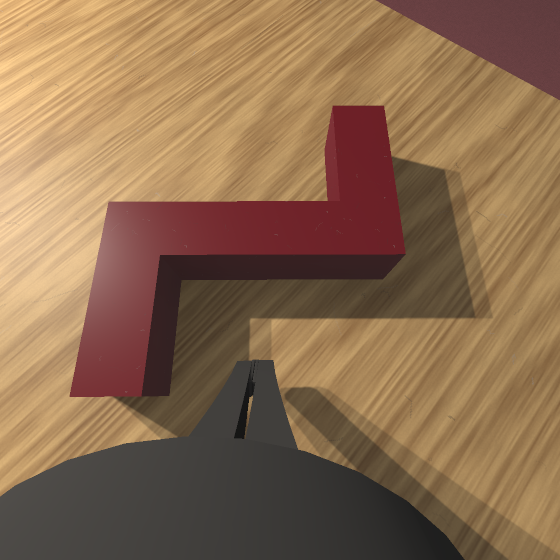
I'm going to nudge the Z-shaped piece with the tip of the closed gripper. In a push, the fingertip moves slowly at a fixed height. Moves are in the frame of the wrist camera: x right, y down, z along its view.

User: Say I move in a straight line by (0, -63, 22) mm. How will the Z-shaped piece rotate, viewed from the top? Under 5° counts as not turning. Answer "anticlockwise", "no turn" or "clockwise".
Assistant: no turn

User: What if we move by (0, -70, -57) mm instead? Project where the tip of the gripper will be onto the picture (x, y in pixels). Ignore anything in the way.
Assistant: (239, 157)

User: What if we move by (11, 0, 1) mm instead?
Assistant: (281, 365)

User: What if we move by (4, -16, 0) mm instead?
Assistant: (265, 329)

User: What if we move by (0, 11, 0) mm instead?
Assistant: (255, 391)
